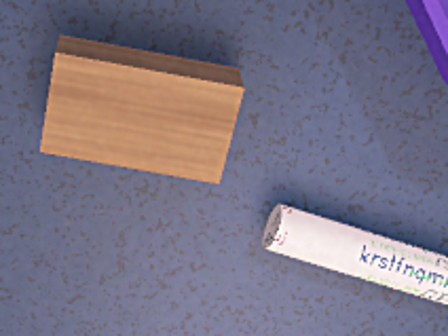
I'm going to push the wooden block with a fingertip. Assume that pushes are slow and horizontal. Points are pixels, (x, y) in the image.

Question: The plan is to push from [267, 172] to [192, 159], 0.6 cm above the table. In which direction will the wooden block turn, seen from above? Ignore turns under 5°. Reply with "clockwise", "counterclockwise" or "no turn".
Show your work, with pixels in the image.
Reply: In the image, it goes mostly left.
The center of mass is at [139, 109].
The push's line passes below the center of mass.
Pushing left, below the center of mass, turns it clockwise.
Answer: clockwise
